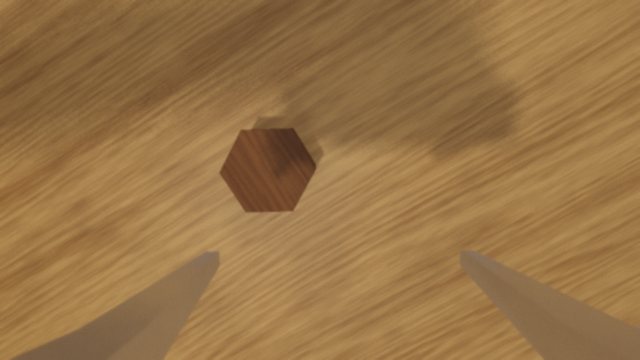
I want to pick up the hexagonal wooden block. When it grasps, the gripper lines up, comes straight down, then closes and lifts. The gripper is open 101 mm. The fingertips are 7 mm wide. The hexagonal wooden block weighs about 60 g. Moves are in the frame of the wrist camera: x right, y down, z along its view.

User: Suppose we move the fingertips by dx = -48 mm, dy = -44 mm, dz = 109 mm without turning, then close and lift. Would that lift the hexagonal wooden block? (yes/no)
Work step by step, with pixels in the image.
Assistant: Open fingertips: (200, 164) and (334, 164)
Their height above the table: 11 mm
Way in: clear.
The fingers overlap it by 24 mm from their tips.
Width at the pads: 65 mm
Once gripped, the pads press on it head-on.
Weight: about 60 g
Center of mass: (271, 168), 2 mm horizontally from the middle of where it's gripped
The pads can hold that.
Answer: yes

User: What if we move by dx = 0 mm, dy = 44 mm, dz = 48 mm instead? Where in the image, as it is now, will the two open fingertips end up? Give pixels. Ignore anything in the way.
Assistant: (244, 315) and (422, 314)

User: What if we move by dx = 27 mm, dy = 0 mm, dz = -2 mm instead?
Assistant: (283, 259) and (527, 258)

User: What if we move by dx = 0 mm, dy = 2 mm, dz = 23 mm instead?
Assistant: (233, 251) and (440, 251)

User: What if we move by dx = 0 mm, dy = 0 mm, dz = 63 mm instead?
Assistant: (251, 233) and (415, 232)
